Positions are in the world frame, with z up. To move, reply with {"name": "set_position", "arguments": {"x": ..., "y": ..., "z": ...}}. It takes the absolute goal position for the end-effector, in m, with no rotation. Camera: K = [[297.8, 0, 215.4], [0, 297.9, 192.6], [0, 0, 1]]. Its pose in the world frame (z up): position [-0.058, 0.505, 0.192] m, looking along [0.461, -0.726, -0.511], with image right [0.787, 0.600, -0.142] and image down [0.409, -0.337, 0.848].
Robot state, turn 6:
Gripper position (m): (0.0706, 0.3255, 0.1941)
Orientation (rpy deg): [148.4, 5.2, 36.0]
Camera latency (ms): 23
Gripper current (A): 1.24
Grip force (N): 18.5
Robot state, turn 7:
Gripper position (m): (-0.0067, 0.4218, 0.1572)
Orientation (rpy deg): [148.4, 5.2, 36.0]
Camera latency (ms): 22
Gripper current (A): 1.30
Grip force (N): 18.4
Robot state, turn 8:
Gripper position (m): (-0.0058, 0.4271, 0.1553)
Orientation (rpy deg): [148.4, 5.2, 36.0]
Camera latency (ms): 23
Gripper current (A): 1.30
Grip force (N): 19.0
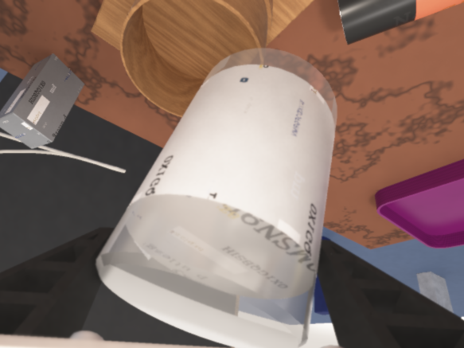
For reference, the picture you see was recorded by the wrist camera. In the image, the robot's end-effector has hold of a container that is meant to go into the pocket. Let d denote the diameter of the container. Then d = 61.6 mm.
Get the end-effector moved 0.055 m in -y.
{"name": "set_position", "arguments": {"x": -0.0058, "y": 0.3721, "z": 0.1553}}
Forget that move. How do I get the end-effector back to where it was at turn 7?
{"name": "set_position", "arguments": {"x": -0.0067, "y": 0.4218, "z": 0.1572}}
